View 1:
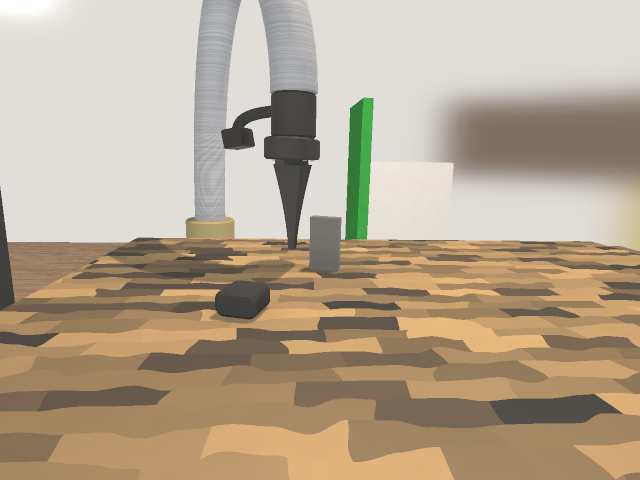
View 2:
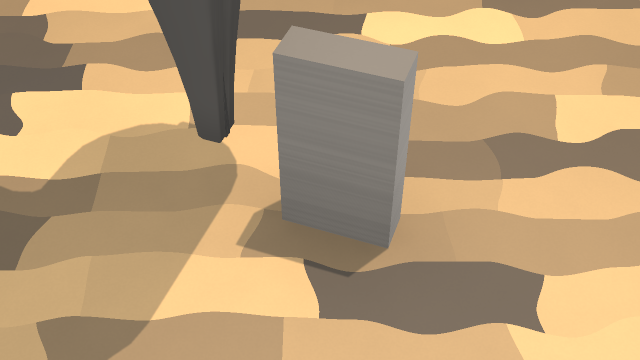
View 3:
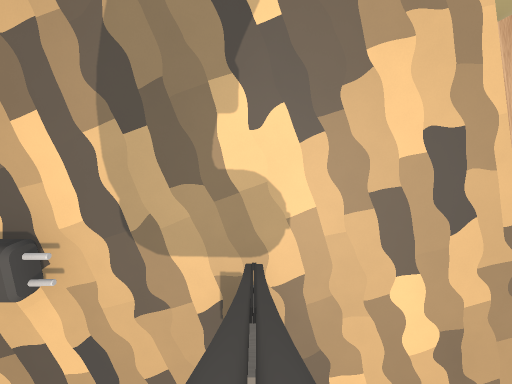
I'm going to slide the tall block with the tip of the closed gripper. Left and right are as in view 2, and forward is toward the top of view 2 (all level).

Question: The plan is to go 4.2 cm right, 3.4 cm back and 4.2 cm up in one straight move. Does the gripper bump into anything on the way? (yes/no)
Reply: yes
